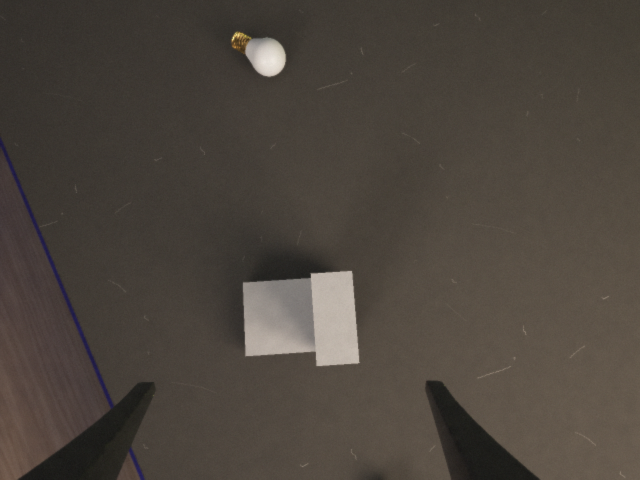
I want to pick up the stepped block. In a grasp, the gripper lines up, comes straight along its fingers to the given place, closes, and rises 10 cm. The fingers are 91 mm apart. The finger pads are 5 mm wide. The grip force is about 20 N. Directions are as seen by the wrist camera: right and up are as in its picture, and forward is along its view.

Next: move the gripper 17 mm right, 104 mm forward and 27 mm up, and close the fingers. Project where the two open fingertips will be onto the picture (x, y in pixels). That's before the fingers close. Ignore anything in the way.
(256, 275) and (405, 275)

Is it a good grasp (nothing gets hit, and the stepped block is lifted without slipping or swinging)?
Yes

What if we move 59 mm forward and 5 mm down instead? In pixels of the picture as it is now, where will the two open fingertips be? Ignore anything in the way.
(207, 350) and (392, 349)

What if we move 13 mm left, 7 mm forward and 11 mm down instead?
(127, 410) and (384, 409)

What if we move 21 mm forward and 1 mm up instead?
(178, 362) and (410, 361)

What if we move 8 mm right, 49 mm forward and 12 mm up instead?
(219, 319) and (414, 318)
